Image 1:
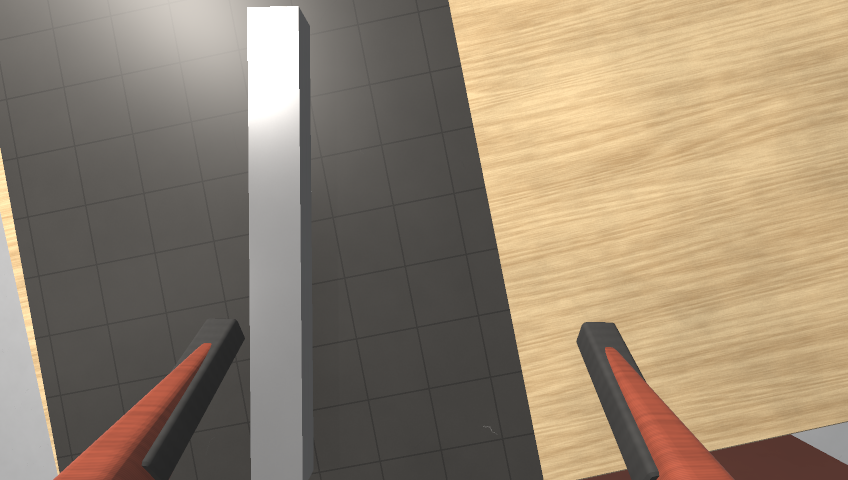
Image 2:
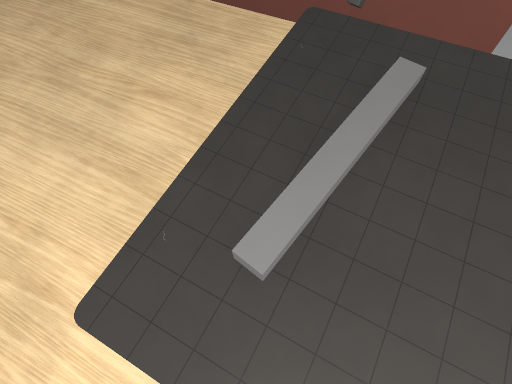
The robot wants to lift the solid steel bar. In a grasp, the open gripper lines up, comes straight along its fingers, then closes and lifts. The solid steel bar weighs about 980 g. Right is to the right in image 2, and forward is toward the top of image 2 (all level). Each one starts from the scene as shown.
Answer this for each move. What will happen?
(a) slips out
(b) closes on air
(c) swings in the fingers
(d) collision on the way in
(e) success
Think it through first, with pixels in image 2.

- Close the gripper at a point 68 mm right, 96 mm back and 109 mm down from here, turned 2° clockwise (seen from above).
Open fingertips: (328, 154) and (422, 214)
Their height above the table: 5 mm
Way in: a finger hits the solid steel bar at (334, 132).
Answer: d

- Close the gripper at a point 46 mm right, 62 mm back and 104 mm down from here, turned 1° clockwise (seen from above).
Open fingertips: (300, 123) and (386, 174)
Their height above the table: 9 mm
Way in: clear.
The fingers overlap it by 12 mm from their tips.
Width at the pads: 27 mm
Once gripped, the pads press on it head-on.
Weight: about 980 g
Center of mass: (342, 150)
The pads can hold that.
Answer: e

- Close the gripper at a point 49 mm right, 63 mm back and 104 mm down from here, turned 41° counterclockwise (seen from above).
Open fingertips: (294, 149) and (396, 146)
Their height above the table: 10 mm
Way in: clear.
The fingers overlap it by 12 mm from their tips.
They meet a corner or a slope.
That's too steep for friction to hold.
Answer: a

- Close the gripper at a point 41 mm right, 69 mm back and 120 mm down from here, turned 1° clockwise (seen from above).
Open fingertips: (293, 140) and (376, 191)
Their height above the table: -6 mm
Way in: a finger hits the table at (299, 129).
Answer: d

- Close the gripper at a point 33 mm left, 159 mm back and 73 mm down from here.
Open fingertips: (198, 203) and (303, 287)
Their height above the table: 41 mm
Way in: clear.
Between the pads: nothing. They close 38 mm to the side of it.
Answer: b

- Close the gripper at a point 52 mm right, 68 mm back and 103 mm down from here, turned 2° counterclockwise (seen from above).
Open fingertips: (305, 127) and (397, 177)
Their height above the table: 11 mm
Way in: clear.
The fingers overlap it by 10 mm from their tips.
Width at the pads: 27 mm
Once gripped, the pads press on it head-on.
Weight: about 980 g
Center of mass: (342, 150)
The pads can hold that.
Answer: e

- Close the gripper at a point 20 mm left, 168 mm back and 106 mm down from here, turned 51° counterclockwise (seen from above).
Open fingertips: (206, 283) and (326, 257)
Their height above the table: 7 mm
Way in: clear.
The fingers overlap it by 15 mm from their tips.
They meet a corner or a slope.
That's too steep for friction to hold.
Answer: a

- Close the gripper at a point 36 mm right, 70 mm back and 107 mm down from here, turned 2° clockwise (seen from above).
Open fingertips: (290, 131) and (375, 185)
Their height above the table: 6 mm
Way in: clear.
The fingers overlap it by 16 mm from their tips.
Width at the pads: 27 mm
Once gripped, the pads press on it head-on.
Weight: about 980 g
Center of mass: (342, 150)
The pads can hold that.
Answer: e
